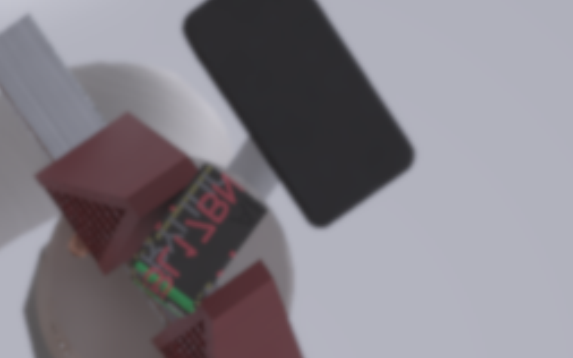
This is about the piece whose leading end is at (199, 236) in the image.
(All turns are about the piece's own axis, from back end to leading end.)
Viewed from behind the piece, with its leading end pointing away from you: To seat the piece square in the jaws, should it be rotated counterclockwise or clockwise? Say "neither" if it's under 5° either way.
Counterclockwise
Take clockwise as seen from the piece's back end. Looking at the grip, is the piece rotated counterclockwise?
No
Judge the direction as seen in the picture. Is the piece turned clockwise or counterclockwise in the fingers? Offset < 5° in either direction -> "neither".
Counterclockwise
